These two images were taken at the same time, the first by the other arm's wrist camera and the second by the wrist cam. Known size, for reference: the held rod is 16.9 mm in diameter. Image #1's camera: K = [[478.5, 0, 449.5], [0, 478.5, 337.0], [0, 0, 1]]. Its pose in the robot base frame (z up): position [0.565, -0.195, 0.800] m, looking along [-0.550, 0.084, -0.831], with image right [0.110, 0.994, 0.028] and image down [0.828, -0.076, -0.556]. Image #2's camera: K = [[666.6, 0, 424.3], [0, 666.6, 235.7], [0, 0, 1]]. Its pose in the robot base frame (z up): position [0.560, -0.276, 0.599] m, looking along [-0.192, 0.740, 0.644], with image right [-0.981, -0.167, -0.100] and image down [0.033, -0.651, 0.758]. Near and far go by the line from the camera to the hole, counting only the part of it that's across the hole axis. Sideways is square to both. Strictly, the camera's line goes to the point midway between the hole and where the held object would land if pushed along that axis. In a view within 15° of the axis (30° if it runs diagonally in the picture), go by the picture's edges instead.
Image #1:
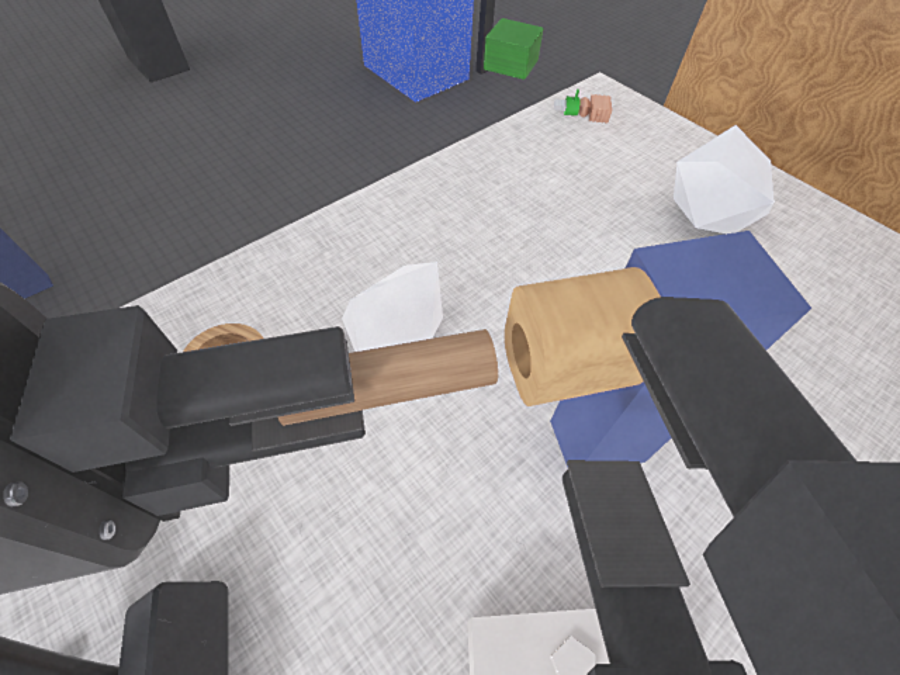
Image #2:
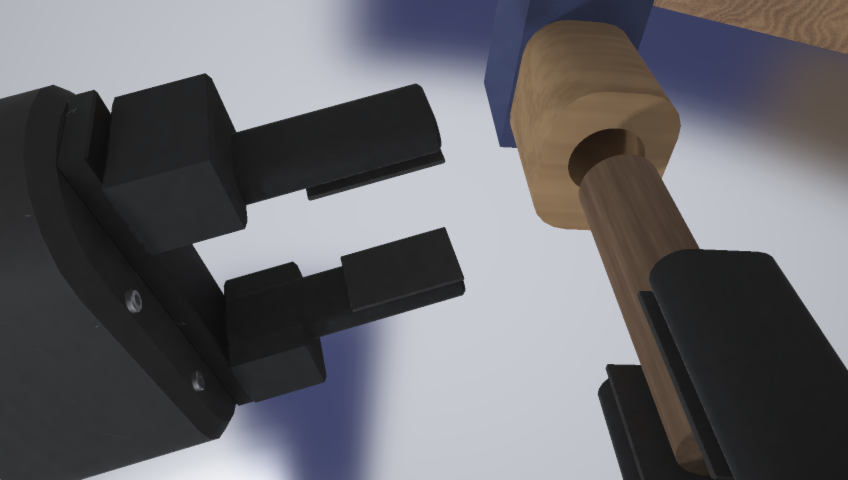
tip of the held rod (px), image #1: [489, 356]
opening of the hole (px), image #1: [521, 350]
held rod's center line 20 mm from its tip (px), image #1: [424, 368]
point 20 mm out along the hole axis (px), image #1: [456, 362]
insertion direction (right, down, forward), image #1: [0.97, -0.17, 0.15]
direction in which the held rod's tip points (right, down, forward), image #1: [0.97, -0.17, 0.15]
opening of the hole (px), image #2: [606, 161]
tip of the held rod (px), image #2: [618, 187]
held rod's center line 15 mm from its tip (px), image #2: [639, 233]
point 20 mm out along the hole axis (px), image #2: [632, 217]
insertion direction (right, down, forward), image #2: [-0.05, -0.65, 0.76]
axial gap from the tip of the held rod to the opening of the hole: 9.8 mm
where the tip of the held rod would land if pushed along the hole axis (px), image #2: [606, 161]
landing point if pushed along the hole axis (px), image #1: [521, 350]
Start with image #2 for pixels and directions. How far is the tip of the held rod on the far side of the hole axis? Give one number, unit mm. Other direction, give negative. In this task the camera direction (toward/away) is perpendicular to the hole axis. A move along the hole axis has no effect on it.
0.0
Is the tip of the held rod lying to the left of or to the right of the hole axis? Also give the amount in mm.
0.0 mm
